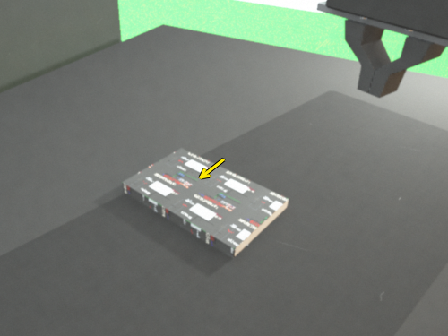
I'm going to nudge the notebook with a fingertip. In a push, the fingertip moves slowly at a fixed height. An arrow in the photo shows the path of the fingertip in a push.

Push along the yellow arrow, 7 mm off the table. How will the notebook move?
It slides, and turns counterclockwise by about 10° (seen from above).
